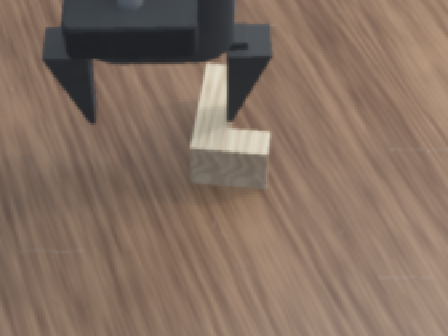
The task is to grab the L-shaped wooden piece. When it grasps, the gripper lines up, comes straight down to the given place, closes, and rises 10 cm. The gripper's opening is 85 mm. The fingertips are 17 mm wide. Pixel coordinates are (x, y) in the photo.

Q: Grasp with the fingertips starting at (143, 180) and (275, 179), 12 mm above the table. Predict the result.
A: It slips out as the fingers close.
